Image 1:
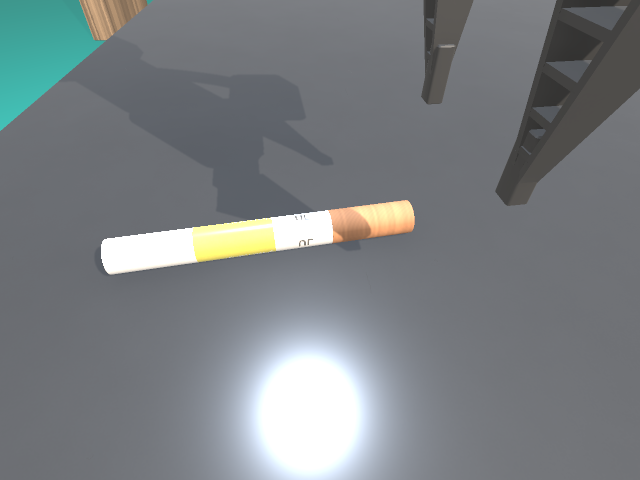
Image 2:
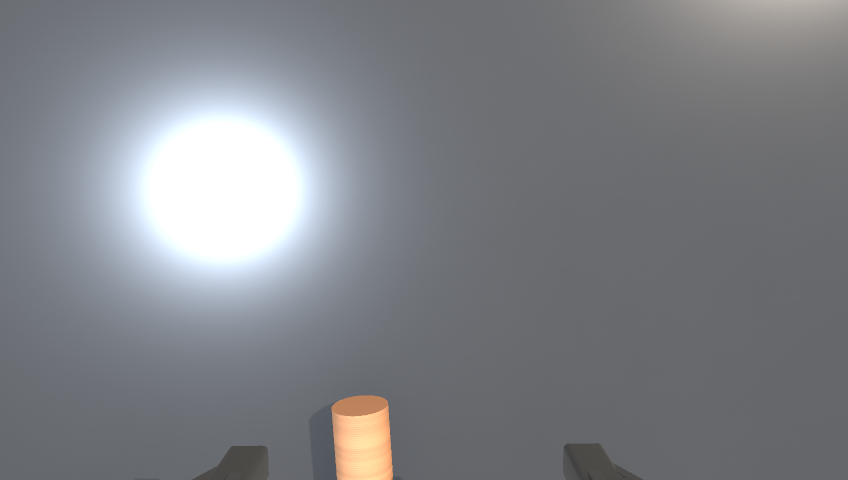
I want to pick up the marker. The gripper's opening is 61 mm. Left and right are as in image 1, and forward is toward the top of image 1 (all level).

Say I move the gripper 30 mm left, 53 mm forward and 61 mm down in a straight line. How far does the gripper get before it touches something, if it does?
About 64 mm
